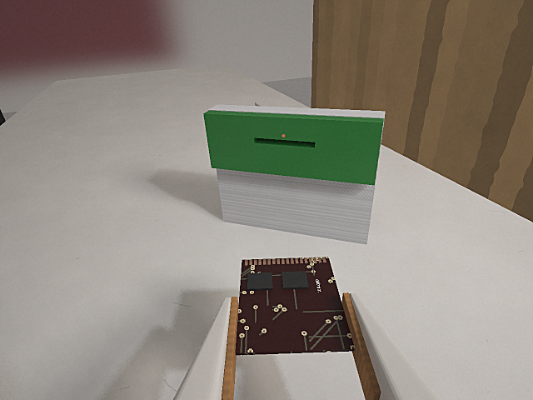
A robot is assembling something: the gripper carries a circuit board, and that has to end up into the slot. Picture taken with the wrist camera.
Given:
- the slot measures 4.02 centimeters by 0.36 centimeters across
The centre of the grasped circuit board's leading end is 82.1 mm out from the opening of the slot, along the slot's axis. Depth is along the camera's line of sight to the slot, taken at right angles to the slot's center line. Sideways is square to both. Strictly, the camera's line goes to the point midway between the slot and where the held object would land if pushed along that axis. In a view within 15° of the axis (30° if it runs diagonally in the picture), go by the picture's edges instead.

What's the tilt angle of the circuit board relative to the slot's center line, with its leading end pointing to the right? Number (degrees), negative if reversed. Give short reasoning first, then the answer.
Leading end at (285, 259)
30 mm back along its center line: (290, 313)
If it were straight, that would be at (262, 311)
The difference has a component of 24.5 px to the right
At about 2.76 px/mm, that's 24.5 / 2.76 = 8.9 mm
Its rear end leans asin(8.9 / 30) = 17° that way, so its leading end points to the left
So: -17

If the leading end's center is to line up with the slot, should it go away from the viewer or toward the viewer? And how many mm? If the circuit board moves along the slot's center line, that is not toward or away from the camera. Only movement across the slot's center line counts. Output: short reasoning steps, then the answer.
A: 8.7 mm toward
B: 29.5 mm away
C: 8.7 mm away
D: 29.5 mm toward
Leading end at (285, 259), slot at (283, 142)
Gap along the axis ≈ 82.1 mm
Pushed straight in, it lands at (320, 178)
Its miss has a component of 12.2 px away from the viewer
Scale that way ≈ 1.41 px/mm
Offset = 12.2 / 1.41 = 8.7 mm
So: A

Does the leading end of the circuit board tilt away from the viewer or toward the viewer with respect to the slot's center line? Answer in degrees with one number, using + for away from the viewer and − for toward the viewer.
10
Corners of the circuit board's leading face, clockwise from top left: (242, 259), (328, 256), (328, 259), (242, 262)
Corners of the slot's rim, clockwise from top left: (253, 137), (315, 142), (314, 147), (254, 143)
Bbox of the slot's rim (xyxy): [253, 137, 315, 147]
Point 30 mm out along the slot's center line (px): (268, 161)
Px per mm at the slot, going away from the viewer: 1.4
